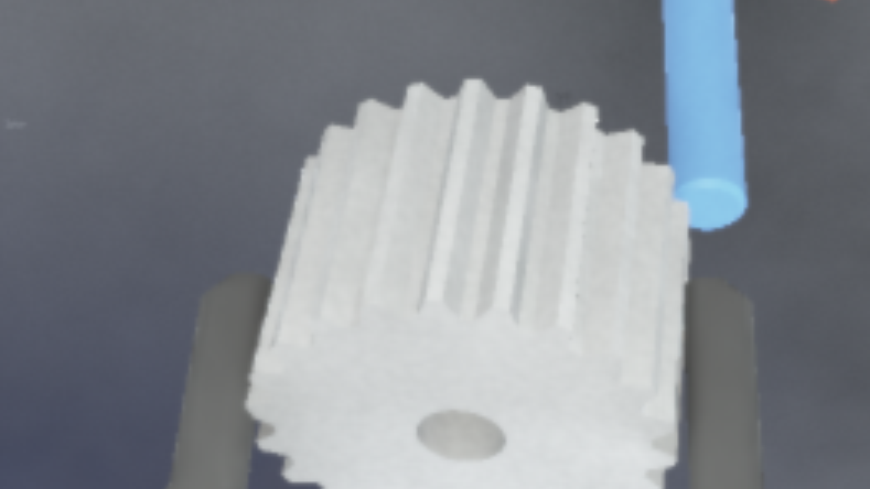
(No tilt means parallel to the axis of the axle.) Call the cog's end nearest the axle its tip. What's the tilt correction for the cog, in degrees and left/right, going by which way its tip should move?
5° left
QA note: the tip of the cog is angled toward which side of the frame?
Right
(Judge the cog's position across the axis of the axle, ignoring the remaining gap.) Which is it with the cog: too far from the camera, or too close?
Too close to the camera, 1.1 mm.
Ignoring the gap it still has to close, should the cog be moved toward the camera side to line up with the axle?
No
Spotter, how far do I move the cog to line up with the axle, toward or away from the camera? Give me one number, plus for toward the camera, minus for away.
-1.1 mm
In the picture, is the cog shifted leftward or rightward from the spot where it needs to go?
It's shifted leftward.
